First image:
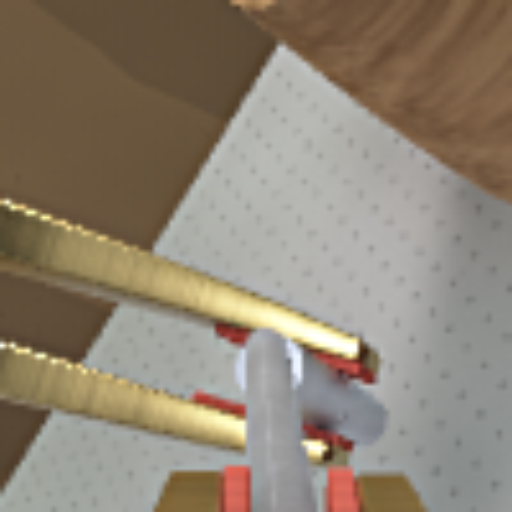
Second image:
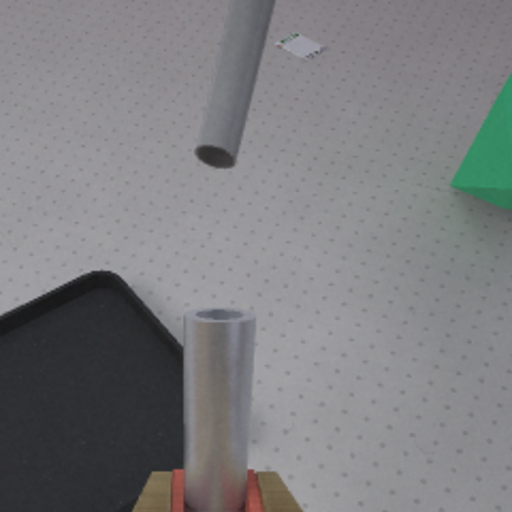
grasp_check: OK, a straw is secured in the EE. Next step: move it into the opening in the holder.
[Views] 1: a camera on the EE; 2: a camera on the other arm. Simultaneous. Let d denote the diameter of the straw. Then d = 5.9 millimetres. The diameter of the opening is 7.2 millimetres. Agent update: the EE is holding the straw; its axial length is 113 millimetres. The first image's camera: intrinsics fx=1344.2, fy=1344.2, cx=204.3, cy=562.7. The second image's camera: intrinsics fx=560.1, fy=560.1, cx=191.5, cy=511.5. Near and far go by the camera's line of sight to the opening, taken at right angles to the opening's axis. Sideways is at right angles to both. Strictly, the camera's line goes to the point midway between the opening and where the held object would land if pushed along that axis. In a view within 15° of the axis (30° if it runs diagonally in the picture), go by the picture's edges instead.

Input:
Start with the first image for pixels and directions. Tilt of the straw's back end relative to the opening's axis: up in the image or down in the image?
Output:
Down
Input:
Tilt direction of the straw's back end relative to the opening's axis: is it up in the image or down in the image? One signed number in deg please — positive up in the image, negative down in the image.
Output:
-8
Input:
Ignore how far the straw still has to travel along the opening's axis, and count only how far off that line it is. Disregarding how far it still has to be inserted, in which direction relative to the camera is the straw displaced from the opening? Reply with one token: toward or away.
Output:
toward
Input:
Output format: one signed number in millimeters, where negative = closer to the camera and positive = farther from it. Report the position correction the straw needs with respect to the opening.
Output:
5.2
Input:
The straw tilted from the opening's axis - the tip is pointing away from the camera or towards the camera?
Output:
Away
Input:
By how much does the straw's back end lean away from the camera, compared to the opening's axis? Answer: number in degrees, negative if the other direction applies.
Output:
-26
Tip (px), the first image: [266, 348]
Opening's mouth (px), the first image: [269, 368]
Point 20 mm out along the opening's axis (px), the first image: [228, 344]
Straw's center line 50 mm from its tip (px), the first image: [274, 432]
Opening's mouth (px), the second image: [219, 314]
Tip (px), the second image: [215, 157]
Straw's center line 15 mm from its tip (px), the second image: [243, 42]
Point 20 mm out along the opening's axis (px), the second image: [224, 153]
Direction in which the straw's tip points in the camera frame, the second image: [-0.24, 0.96, 0.12]
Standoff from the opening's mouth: 19.8 mm
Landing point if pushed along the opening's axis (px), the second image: [212, 307]
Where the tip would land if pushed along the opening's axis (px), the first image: [304, 371]
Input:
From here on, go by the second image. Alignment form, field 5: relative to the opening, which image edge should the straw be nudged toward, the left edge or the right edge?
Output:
Right edge
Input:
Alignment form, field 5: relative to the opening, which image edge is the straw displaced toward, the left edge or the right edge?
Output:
Left edge
